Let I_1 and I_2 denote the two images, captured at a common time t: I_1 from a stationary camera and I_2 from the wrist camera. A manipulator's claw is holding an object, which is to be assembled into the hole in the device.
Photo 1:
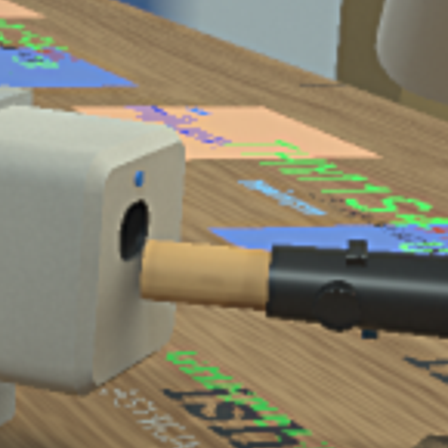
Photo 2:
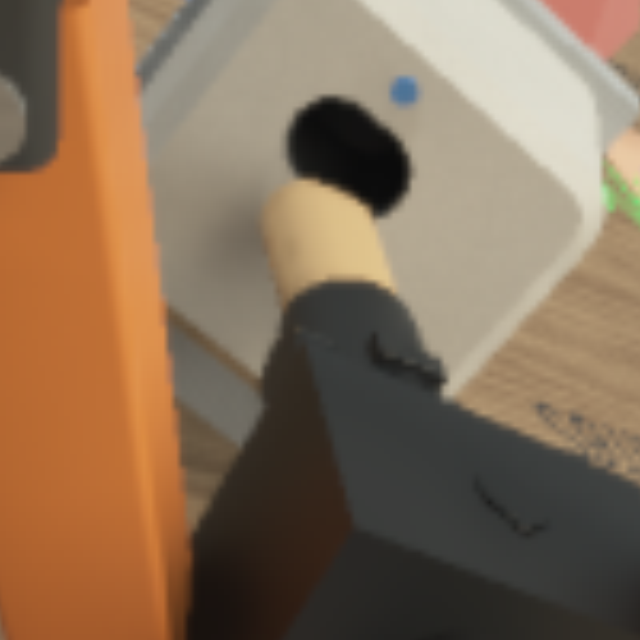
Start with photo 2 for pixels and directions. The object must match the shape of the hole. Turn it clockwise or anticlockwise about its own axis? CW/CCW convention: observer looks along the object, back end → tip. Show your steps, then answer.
Across its tip, its midline runs from [267, 202] to [365, 247]
Matched to the hole, that would run from [272, 194] to [359, 255]
So it's rolled about 10° anticlockwise
Answer: clockwise
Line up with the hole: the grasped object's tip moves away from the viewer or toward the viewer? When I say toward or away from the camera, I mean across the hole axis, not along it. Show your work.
Photo 2: tip at [316, 225], hole at [348, 160]
Photo 1: tip at [144, 269], hole at [134, 230]
Let g be the gap along the axis, d the offset away from photo 2's camera, and s the offset to the right in photo 2
s ≈ -1.4 mm
In photo 2 it looks 4.9 mm out along the axis: 0.31 g + 0.95 d + 0.01 s = 4.9
In photo 1 it looks 1.9 mm out along the axis: 0.94 g + 0.24 d + 0.26 s = 1.9
Solving: g = 1.2 mm, d = 4.8 mm
Answer: toward
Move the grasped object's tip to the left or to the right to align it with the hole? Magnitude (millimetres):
right, 1.4 mm
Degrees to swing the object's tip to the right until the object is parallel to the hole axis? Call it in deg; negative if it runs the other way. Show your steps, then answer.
Tip at [316, 225]
30 mm back along its center line: [384, 459]
If it were straight, that would be at [284, 391]
The difference has a component of 112.1 px to the right
At about 15.61 px/mm, that's 112.1 / 15.61 = 7.2 mm
Its back end leans asin(7.2 / 30) = 14° that way, so its tip points to the left
Answer: 14
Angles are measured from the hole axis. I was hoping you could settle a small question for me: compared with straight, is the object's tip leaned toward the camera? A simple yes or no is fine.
Yes
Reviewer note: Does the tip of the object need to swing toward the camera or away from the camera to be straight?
The tip needs to swing 7° away from the camera.
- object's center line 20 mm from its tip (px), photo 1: [310, 284]
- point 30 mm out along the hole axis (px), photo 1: [375, 269]
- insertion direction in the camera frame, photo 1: [-0.88, -0.11, 0.47]
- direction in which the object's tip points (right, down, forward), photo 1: [-0.97, -0.07, 0.22]
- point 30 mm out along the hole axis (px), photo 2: [320, 317]
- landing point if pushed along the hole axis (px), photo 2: [318, 219]
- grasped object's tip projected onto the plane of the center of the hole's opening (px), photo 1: [135, 267]
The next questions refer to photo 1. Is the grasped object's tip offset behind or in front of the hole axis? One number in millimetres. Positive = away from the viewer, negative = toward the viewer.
2.2
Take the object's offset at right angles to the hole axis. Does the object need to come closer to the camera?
Yes.
